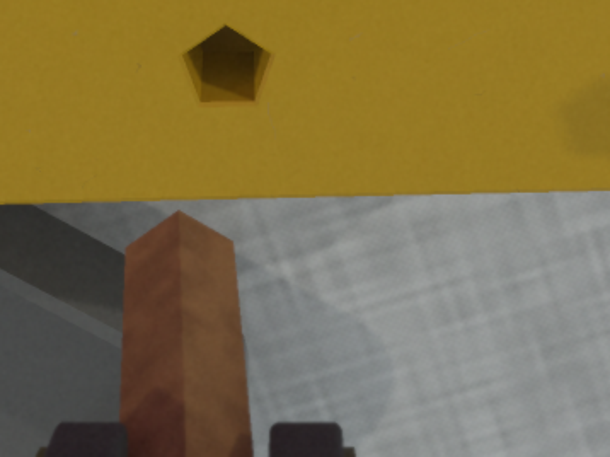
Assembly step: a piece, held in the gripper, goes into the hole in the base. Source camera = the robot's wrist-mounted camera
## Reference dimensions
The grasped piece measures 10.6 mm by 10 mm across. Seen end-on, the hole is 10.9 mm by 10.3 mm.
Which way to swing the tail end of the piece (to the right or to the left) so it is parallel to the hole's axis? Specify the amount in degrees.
3° left
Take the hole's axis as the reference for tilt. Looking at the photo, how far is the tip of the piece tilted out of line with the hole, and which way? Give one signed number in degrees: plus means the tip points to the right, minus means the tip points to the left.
-3°
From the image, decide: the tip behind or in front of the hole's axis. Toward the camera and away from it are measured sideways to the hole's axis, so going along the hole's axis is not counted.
Behind
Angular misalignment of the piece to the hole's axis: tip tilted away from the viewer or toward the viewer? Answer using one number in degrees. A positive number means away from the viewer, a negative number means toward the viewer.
1
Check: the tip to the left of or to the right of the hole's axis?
Left
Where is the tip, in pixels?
[180, 259]
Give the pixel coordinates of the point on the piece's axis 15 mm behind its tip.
[183, 355]
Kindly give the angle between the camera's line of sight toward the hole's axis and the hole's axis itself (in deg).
27
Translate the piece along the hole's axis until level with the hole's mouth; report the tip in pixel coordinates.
[192, 87]
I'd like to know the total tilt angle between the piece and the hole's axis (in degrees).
3
